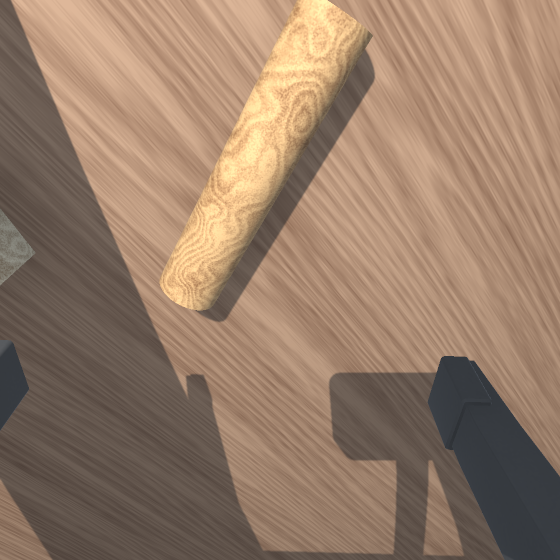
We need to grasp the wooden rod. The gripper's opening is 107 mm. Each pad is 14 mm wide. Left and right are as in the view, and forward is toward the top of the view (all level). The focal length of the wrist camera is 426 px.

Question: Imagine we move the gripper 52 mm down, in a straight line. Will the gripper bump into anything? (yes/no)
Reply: no

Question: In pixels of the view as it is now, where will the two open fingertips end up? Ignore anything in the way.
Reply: (97, 267) and (389, 279)

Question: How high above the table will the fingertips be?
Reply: 56 mm

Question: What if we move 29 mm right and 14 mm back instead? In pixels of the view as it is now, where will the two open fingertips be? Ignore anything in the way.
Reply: (143, 404) and (528, 417)

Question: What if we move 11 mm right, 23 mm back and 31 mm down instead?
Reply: (121, 355) and (427, 366)
